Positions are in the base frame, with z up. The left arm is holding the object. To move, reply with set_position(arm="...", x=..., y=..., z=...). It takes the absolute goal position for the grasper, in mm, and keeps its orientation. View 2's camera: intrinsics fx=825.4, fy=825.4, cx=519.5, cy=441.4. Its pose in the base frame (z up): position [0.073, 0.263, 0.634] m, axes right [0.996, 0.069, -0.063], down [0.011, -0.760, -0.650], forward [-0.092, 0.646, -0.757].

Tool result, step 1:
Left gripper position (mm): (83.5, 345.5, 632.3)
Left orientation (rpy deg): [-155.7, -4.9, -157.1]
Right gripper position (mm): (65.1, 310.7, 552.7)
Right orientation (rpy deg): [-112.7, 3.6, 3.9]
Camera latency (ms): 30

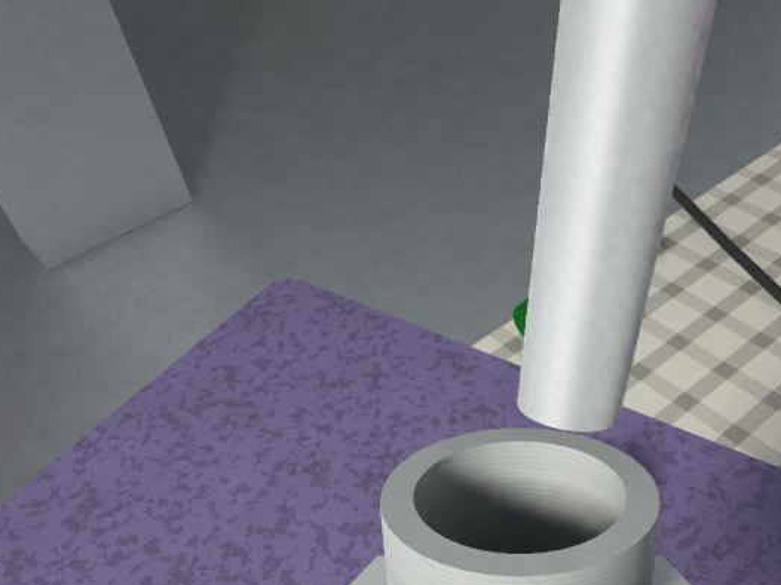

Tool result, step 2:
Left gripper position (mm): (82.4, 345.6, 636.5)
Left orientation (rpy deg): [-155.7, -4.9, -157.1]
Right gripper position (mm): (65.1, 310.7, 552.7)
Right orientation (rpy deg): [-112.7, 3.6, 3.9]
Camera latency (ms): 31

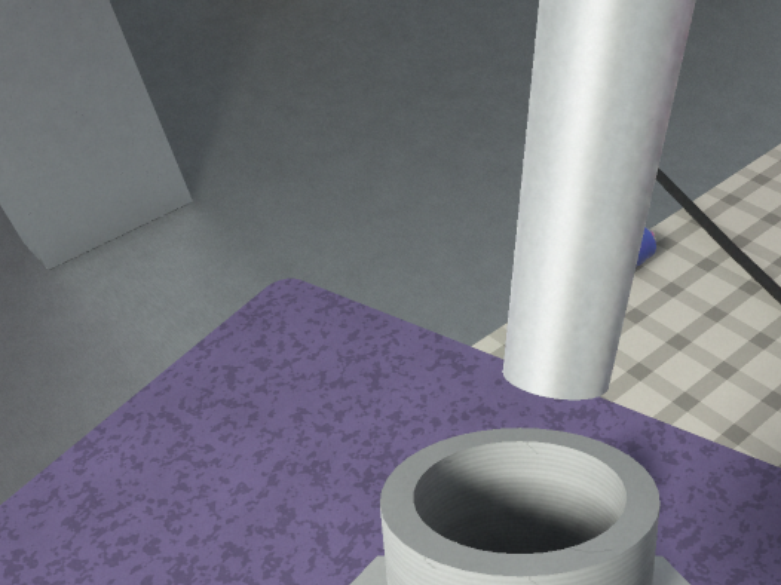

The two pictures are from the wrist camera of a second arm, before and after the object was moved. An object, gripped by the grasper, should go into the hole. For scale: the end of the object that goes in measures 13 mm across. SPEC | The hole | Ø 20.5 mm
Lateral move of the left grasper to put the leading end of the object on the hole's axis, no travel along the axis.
set_position(arm="left", x=79.4, y=340.2, z=638.7)

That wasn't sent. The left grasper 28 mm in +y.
set_position(arm="left", x=82.4, y=373.6, z=636.5)
